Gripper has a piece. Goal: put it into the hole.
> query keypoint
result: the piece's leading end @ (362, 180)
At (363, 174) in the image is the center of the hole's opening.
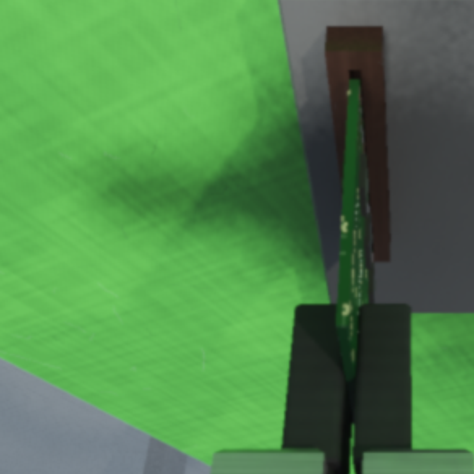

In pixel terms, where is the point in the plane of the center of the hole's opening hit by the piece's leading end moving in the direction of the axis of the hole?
(363, 174)
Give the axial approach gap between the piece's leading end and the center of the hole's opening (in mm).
1.7 mm
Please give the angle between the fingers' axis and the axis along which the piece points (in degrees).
0°
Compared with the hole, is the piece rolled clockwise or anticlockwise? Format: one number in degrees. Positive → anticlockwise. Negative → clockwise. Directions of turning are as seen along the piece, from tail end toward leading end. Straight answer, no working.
0
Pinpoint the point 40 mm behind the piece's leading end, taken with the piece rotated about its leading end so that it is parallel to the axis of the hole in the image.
(354, 369)
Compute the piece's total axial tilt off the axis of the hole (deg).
0°
